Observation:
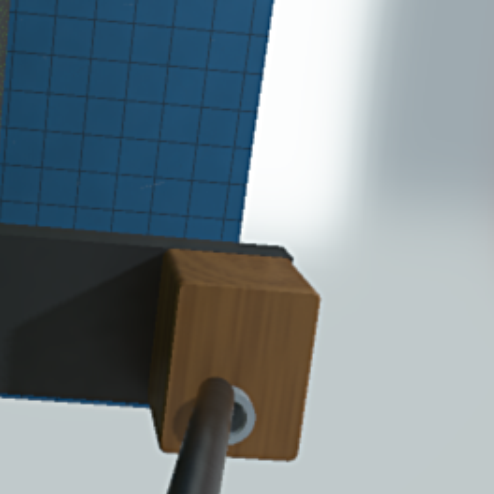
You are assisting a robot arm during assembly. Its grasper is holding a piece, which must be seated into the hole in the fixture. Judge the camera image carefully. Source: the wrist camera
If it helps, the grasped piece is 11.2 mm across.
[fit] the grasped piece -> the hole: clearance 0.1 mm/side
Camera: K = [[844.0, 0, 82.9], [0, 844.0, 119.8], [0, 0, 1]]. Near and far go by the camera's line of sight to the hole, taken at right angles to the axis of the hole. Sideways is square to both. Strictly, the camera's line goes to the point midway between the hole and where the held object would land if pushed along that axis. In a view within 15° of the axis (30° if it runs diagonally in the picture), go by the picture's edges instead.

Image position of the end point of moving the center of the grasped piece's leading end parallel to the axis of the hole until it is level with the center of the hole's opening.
[208, 377]
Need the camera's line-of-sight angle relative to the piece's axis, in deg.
18
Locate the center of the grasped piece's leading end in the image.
[216, 395]
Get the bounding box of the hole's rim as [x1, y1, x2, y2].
[209, 401, 244, 435]
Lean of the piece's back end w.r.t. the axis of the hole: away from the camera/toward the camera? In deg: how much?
15 deg toward
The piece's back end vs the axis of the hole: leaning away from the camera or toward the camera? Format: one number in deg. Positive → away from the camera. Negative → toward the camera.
-15
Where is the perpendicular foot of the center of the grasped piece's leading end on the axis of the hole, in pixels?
[235, 438]
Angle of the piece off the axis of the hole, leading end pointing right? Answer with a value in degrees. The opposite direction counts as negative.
10
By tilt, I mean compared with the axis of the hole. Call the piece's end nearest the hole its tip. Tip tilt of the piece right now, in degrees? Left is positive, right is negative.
-10°
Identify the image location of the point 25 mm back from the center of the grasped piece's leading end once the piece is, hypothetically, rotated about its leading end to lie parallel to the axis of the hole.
[233, 439]
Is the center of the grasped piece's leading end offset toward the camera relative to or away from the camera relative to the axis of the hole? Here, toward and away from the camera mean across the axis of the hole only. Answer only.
Toward
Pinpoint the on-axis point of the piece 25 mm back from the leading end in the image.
[209, 423]
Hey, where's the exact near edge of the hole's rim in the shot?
[220, 403]
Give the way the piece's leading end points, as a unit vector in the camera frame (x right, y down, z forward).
[0.22, 0.01, 0.97]
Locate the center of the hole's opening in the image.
[227, 418]
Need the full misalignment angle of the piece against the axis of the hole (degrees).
18
